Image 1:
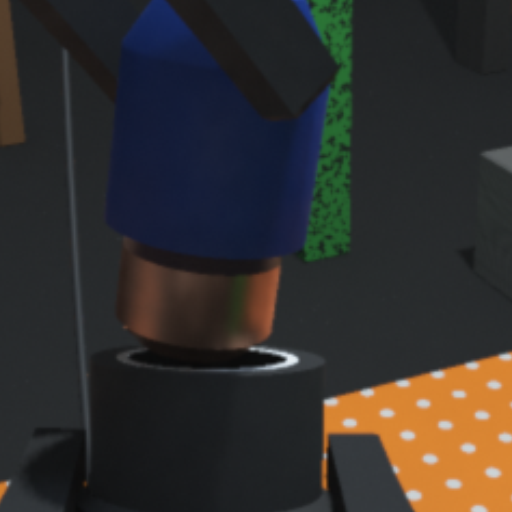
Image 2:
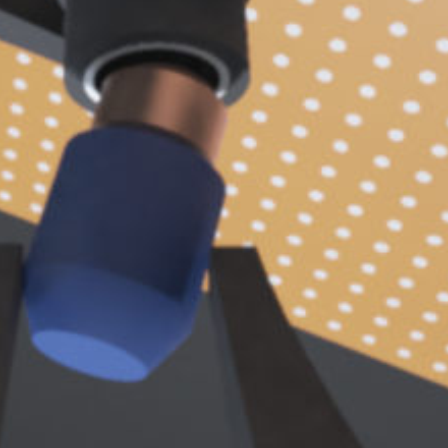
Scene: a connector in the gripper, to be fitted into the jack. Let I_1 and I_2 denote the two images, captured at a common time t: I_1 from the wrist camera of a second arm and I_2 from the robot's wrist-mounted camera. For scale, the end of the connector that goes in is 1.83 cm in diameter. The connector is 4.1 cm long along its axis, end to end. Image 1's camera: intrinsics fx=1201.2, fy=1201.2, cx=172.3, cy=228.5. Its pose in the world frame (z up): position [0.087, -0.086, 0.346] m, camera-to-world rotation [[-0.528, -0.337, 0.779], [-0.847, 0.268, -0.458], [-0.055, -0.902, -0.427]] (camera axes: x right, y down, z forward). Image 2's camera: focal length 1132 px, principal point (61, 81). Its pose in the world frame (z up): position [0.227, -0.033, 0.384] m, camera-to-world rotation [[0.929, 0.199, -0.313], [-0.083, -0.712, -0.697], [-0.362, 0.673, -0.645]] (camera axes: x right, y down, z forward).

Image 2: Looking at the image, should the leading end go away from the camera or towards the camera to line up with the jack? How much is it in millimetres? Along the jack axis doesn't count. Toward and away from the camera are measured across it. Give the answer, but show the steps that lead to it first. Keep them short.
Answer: Image 2: leading end at (169, 88), jack at (156, 81)
Image 1: leading end at (190, 340), jack at (207, 357)
Let g be the gap along the axis, d the offset away from image 2's camera, and s the offset to the right in image 2
s ≈ 1.9 mm
In image 2 it looks 1.0 mm out along the axis: 0.86 g + 0.5 d = 1.0
In image 1 it looks -2.0 mm across the axis (right is positive): 0.86 d - 0.51 s = -2.0
Solving: g = 1.9 mm, d = -1.2 mm
Answer: 1.2 mm away
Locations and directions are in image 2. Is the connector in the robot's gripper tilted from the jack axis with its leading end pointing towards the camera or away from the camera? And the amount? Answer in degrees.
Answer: 2° away
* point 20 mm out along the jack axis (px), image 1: (209, 185)
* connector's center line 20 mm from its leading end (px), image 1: (211, 175)
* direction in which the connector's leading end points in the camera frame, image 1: [-0.12, 0.95, 0.28]
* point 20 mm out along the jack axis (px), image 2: (158, 208)
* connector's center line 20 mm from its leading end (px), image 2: (132, 211)
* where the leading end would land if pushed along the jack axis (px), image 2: (169, 77)
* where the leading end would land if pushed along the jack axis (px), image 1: (190, 356)
